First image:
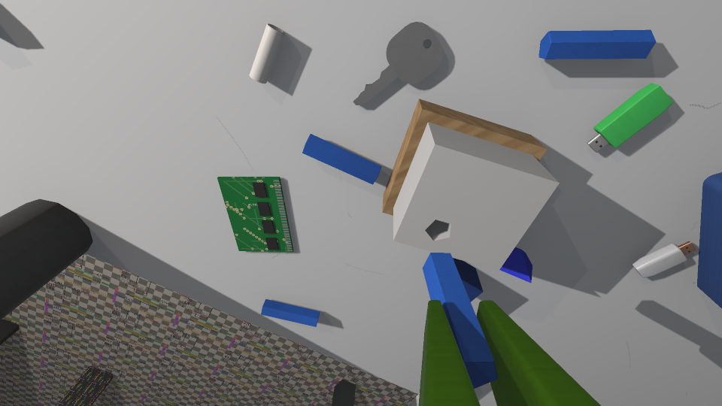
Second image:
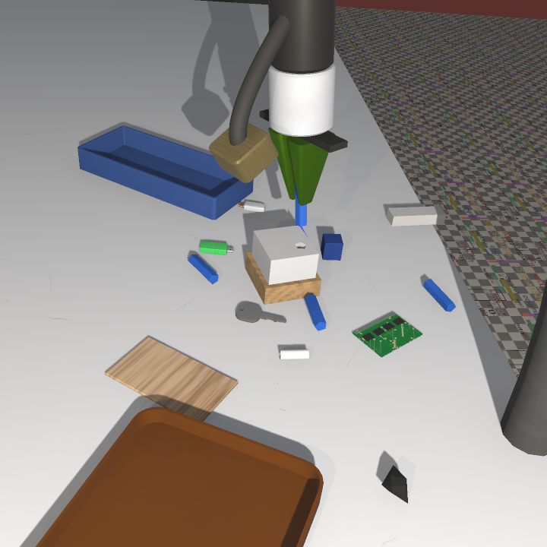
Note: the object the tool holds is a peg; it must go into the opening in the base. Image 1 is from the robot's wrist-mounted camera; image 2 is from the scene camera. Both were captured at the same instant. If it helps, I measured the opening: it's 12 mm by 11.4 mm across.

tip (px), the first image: [438, 263]
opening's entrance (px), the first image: [438, 230]
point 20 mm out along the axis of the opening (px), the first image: [445, 259]
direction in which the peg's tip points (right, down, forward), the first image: [-0.01, -0.45, 0.89]
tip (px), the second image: [301, 223]
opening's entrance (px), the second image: [300, 245]
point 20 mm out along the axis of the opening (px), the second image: [302, 228]
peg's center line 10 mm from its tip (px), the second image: [301, 214]
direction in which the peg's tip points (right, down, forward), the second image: [0.02, 0.82, 0.57]
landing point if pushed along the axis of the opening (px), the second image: [298, 249]
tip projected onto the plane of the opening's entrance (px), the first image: [430, 217]
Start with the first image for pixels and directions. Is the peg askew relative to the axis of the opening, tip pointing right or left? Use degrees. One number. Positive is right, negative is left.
-5
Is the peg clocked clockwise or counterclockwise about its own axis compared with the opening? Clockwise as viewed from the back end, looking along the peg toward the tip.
counterclockwise
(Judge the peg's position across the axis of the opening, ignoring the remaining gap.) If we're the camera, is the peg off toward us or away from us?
toward us
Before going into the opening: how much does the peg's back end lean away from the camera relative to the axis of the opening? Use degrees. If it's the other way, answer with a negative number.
-2
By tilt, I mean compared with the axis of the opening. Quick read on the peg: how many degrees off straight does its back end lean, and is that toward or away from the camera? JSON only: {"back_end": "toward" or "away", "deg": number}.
{"back_end": "toward", "deg": 2}
